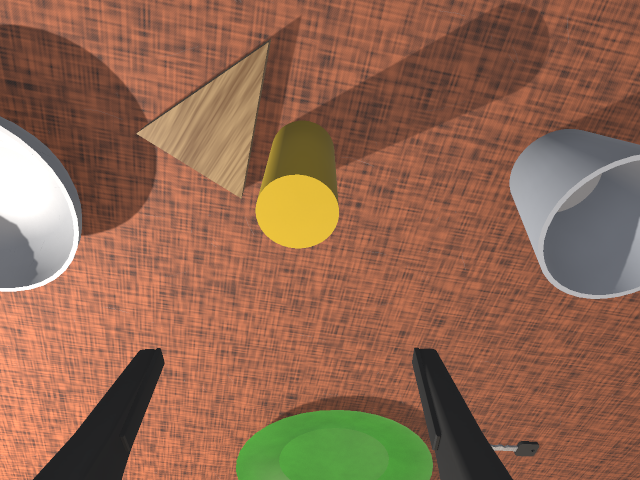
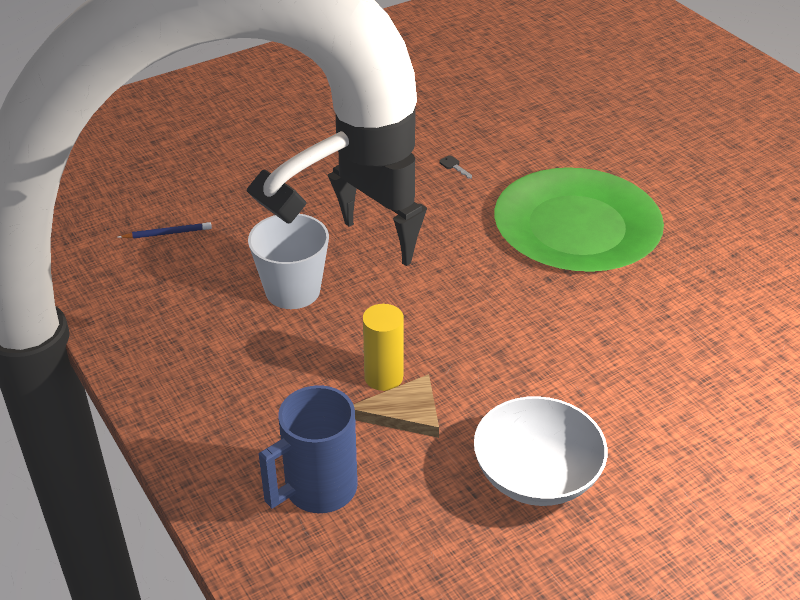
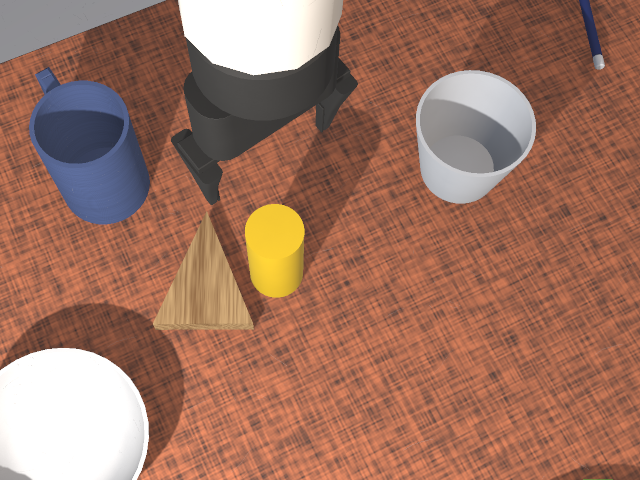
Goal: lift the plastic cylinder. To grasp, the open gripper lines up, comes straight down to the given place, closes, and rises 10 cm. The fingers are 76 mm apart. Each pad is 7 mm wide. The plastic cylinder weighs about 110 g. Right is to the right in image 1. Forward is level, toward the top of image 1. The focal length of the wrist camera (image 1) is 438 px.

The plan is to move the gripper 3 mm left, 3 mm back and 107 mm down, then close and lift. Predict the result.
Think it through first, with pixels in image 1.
Open fingertips: [221, 203] and [368, 203]
Their height above the table: 81 mm
Way in: clear.
The fingers overlap it by 7 mm from their tips.
Width at the pads: 41 mm
Once gripped, the pads press on it head-on.
Weight: about 110 g
Center of mass: [300, 177], 2 mm horizontally from the middle of where it's gripped
The pads can hold that.
Answer: It's held firmly, and lifts cleanly.

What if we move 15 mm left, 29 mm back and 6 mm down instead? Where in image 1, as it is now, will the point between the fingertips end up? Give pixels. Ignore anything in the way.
[250, 399]

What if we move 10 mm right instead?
[321, 354]
